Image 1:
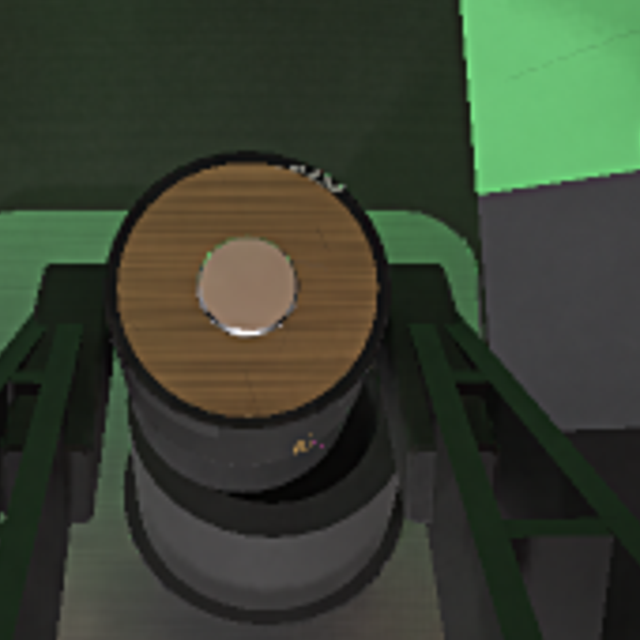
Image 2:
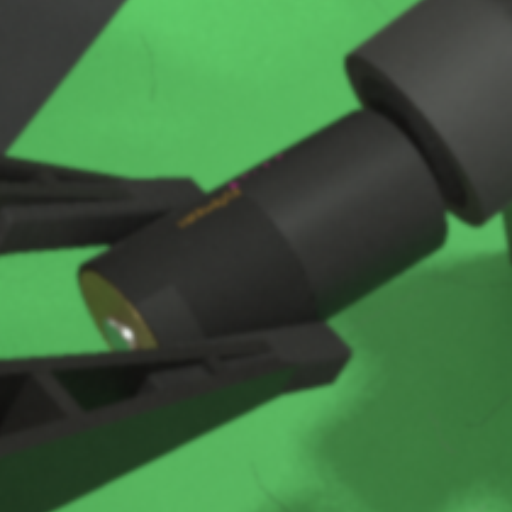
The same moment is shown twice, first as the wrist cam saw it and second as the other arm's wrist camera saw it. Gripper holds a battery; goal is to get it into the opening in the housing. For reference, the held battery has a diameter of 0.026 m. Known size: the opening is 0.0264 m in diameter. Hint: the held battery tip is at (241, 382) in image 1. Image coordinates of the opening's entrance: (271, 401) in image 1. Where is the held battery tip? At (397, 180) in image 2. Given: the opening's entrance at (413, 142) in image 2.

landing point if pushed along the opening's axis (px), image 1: (241, 404)
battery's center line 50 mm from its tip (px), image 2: (128, 341)

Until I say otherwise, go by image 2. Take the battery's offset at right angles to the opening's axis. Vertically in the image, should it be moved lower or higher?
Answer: Higher

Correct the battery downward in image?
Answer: No
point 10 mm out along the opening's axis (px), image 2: (365, 179)

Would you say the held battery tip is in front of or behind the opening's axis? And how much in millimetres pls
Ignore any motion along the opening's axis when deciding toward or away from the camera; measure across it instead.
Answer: in front, 2.0 mm
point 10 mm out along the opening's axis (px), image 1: (273, 367)

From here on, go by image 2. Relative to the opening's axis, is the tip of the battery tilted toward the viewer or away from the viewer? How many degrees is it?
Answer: away, 13 degrees

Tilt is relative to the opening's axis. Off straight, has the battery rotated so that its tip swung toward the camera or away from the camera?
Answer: Away from the camera

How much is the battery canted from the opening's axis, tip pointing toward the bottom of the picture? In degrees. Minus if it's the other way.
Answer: 6
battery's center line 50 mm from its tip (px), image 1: (247, 287)
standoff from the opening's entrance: 6.4 mm
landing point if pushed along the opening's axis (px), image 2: (428, 156)

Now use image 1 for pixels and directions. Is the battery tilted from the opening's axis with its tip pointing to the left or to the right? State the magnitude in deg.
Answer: left, 1 degree
